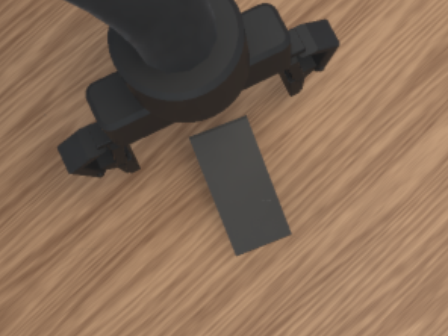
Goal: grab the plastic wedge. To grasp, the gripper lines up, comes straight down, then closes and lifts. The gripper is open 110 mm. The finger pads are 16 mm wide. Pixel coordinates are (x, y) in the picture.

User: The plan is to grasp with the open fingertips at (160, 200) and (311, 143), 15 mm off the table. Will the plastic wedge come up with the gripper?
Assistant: Yes
